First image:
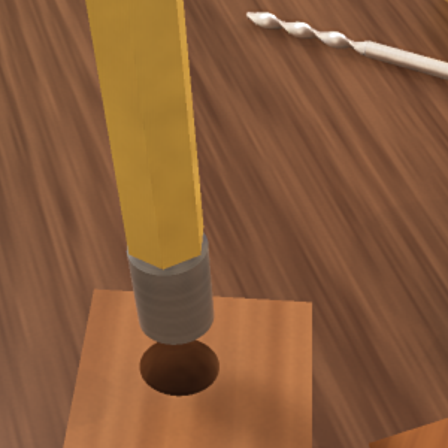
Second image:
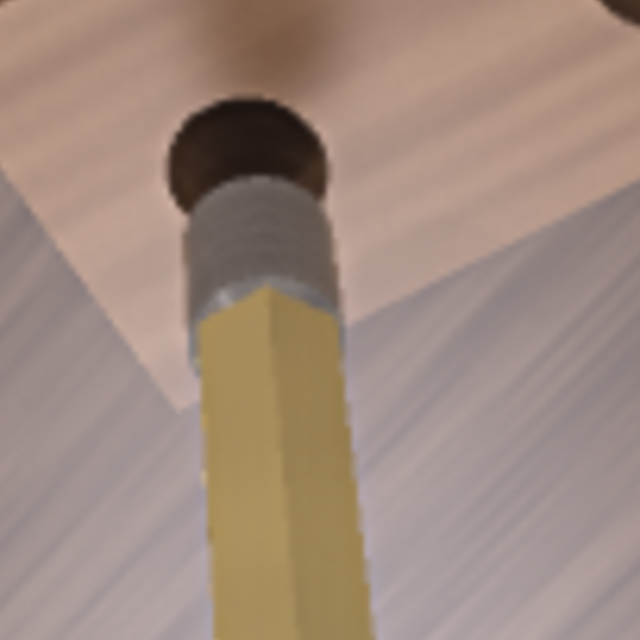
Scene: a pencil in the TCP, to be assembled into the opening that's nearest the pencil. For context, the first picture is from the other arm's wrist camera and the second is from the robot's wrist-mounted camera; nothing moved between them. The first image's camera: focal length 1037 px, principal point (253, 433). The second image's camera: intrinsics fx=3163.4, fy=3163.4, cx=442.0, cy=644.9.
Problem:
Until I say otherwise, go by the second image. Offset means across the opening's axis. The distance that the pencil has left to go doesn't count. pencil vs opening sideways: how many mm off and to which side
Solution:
1 mm, right

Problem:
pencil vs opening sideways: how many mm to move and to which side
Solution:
1 mm, left

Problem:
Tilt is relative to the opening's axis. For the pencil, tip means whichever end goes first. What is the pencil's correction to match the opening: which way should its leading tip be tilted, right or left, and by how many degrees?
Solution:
Right, 4.6 degrees

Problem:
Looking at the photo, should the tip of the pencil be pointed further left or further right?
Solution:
It should be pointed further right.

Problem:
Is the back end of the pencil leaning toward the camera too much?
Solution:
No

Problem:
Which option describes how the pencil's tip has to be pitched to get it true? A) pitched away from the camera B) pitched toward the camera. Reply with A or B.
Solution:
A
